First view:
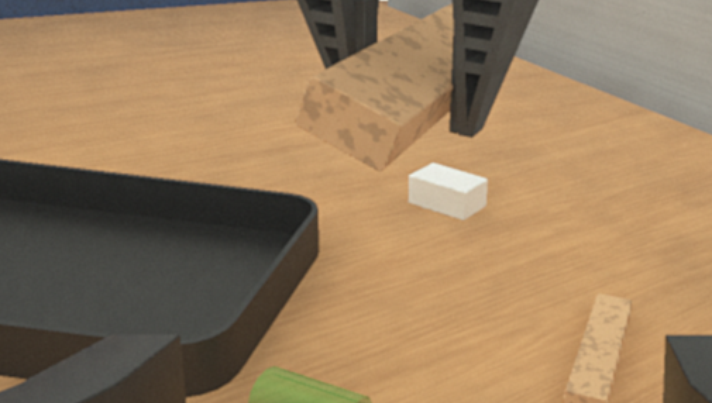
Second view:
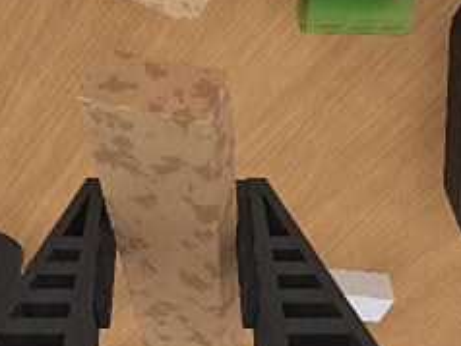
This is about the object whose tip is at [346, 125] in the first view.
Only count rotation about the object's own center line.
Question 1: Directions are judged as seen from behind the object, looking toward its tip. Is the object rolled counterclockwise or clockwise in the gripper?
counterclockwise
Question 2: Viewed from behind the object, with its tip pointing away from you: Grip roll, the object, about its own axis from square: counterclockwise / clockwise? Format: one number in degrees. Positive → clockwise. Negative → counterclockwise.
-21
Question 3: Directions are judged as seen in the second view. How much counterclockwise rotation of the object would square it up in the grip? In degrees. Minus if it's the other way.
21
